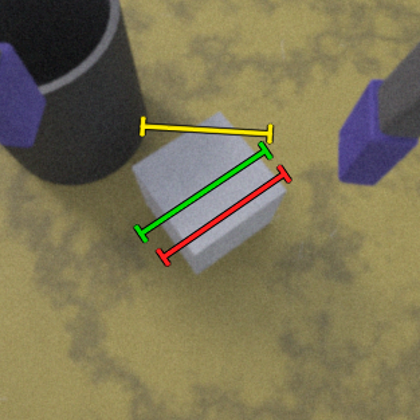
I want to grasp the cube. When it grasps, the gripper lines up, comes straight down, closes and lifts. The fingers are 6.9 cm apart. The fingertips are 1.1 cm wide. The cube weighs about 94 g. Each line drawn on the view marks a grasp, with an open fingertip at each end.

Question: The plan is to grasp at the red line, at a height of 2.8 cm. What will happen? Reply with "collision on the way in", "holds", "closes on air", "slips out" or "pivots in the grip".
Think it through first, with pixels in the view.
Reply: Open fingertips: (163, 257) and (284, 173)
Way in: clear.
The fingers overlap it by 2.0 cm from their tips.
Width at the pads: 4.6 cm
Once gripped, the pads press on it head-on.
Weight: about 94 g
Center of mass: (207, 197), 1.3 cm horizontally from the middle of where it's gripped
The pads can hold that.
Answer: holds
